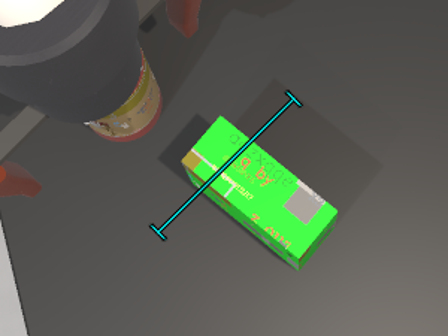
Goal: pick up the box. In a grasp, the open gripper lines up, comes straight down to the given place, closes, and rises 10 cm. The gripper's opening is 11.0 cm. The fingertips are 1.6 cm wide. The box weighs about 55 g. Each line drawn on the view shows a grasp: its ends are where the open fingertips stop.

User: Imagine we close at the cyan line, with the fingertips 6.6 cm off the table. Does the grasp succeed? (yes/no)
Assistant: yes
